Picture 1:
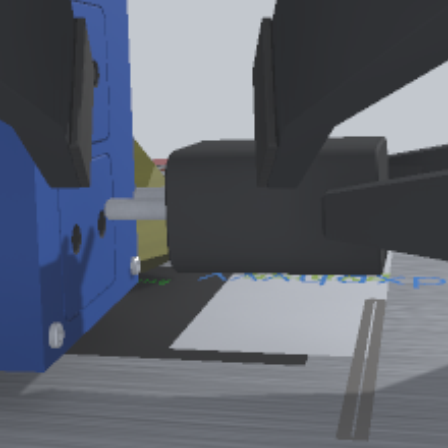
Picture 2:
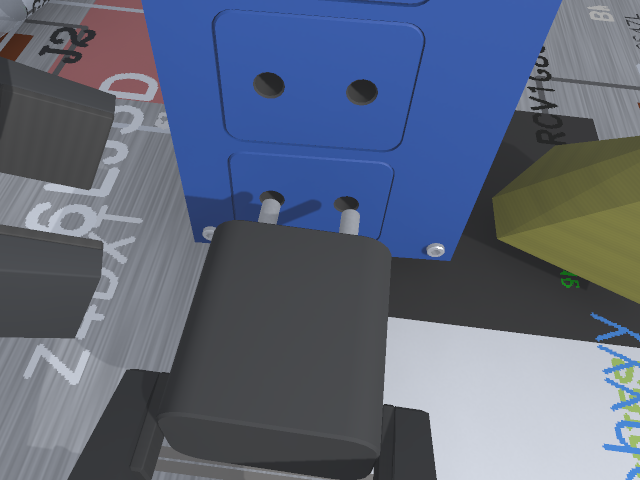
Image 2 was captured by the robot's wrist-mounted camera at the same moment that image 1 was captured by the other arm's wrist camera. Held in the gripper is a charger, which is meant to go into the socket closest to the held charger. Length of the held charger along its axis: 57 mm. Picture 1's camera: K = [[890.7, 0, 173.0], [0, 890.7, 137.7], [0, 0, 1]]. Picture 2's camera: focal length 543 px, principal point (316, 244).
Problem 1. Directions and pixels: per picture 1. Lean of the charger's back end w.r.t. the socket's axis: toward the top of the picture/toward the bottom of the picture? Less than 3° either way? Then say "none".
none

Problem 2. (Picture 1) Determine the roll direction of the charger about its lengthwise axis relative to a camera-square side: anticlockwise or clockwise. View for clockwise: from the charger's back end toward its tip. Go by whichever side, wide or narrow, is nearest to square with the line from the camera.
Anticlockwise

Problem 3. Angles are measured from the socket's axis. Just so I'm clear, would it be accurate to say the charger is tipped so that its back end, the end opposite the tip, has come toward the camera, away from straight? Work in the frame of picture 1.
Yes

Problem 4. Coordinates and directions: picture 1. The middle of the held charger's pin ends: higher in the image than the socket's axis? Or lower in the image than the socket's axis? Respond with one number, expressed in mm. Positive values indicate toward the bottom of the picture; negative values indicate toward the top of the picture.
-6

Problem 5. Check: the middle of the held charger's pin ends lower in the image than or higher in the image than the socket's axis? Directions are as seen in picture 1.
Higher

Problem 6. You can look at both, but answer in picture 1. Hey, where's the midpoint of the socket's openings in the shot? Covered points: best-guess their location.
(89, 231)

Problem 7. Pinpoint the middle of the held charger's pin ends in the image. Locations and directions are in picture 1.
(122, 202)

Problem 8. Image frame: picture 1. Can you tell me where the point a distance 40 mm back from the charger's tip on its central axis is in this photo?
(302, 201)

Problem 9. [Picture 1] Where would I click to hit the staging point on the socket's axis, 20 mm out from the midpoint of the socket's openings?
(177, 231)

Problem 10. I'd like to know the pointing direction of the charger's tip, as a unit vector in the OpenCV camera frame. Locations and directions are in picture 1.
[-0.96, 0.02, 0.28]

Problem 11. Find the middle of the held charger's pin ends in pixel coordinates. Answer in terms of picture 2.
(311, 208)

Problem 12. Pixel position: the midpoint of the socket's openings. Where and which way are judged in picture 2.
(309, 201)

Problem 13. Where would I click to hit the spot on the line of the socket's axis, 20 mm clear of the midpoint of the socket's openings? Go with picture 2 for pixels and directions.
(303, 266)

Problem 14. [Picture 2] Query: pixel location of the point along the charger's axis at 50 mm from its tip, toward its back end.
(274, 413)

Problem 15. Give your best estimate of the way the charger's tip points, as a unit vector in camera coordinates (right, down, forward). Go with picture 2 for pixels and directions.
[0.13, -0.79, 0.60]

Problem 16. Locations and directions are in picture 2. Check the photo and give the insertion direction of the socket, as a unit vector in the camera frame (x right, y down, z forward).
[0.06, -0.80, 0.60]

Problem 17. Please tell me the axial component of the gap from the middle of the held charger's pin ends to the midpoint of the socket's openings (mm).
8 mm

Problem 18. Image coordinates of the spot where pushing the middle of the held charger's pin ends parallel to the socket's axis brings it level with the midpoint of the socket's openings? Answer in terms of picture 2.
(313, 185)

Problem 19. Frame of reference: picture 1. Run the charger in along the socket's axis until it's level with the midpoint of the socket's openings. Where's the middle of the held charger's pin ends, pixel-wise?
(89, 202)

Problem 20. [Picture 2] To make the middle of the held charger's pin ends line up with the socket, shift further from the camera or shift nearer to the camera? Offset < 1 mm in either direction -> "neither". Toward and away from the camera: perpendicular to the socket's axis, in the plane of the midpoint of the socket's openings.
Further

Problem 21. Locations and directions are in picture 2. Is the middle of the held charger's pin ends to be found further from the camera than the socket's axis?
No

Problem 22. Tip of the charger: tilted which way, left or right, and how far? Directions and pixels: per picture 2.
4° to the right
